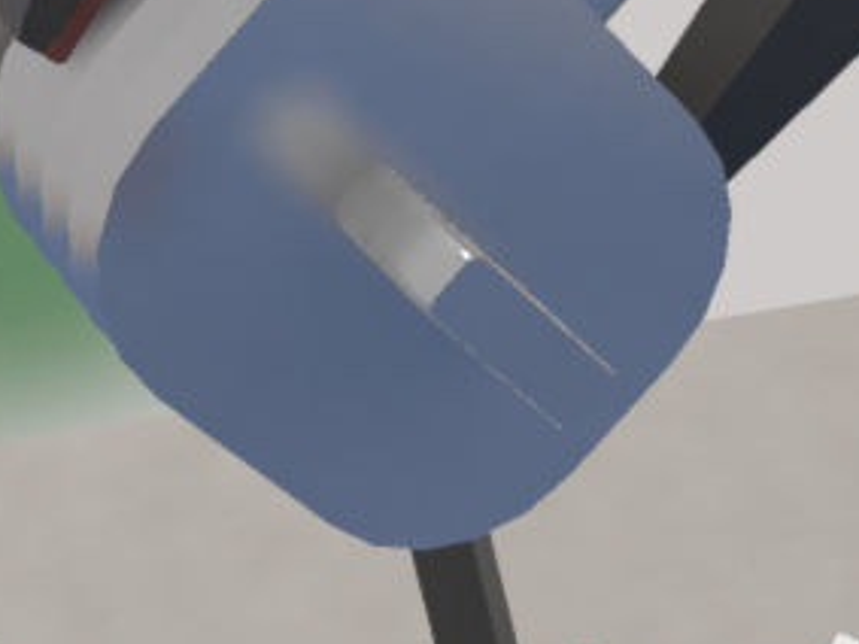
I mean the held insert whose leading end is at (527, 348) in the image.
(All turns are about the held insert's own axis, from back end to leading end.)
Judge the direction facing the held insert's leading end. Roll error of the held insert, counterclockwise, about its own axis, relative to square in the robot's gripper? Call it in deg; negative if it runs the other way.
-11
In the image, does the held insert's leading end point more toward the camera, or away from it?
toward
